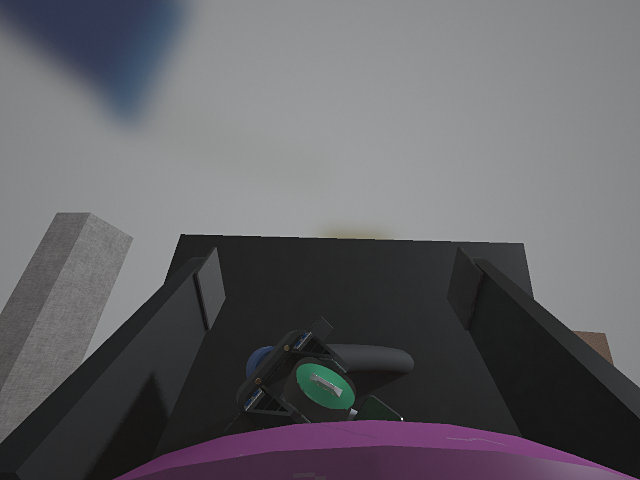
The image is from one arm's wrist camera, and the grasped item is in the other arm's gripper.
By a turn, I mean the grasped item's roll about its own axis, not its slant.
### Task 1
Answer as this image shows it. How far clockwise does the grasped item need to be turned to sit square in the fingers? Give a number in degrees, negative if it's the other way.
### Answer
11
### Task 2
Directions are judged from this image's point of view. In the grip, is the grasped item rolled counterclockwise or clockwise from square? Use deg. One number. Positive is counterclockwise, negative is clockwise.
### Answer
11
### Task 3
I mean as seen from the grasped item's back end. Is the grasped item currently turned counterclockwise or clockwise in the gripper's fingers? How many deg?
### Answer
clockwise, 11°
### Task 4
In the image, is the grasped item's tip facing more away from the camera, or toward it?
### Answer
toward
